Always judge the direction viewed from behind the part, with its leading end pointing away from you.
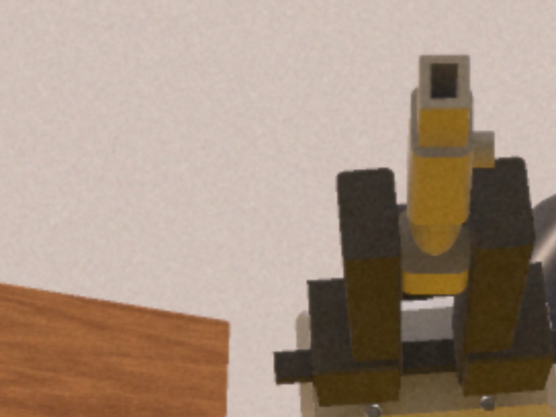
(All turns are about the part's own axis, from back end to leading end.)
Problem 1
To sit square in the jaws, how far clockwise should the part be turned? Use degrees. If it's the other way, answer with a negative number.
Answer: 5.0
